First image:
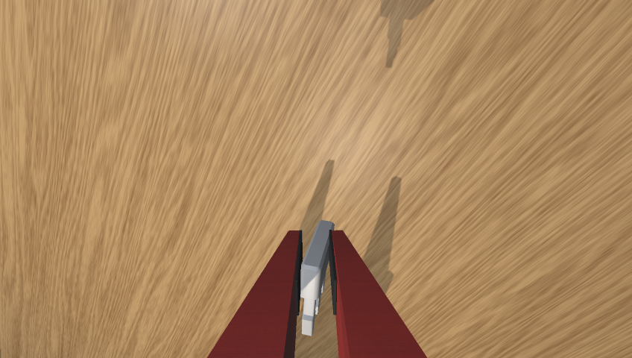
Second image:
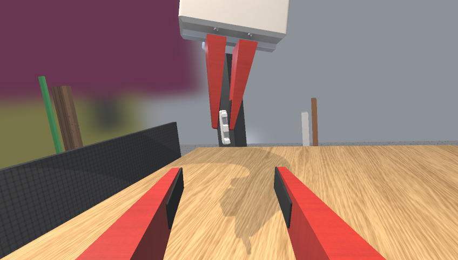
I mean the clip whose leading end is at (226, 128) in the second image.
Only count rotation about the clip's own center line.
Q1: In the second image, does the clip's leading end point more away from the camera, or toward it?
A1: toward
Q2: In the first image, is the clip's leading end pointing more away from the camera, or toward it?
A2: away
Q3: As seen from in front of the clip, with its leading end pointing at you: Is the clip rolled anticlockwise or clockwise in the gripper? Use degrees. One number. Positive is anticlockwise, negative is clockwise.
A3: 12
